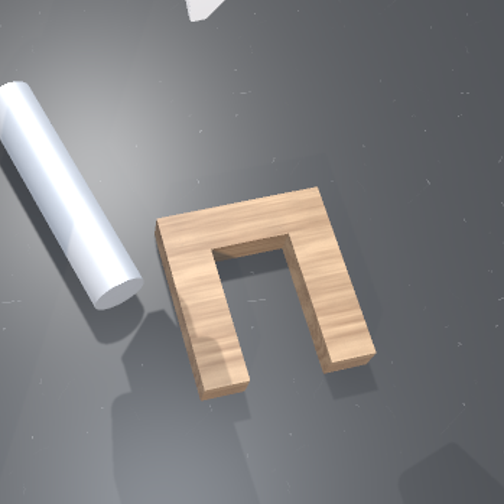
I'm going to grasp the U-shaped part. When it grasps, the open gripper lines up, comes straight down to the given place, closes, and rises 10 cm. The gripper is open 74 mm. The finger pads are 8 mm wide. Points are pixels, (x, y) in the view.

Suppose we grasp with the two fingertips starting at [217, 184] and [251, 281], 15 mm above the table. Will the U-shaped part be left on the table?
No
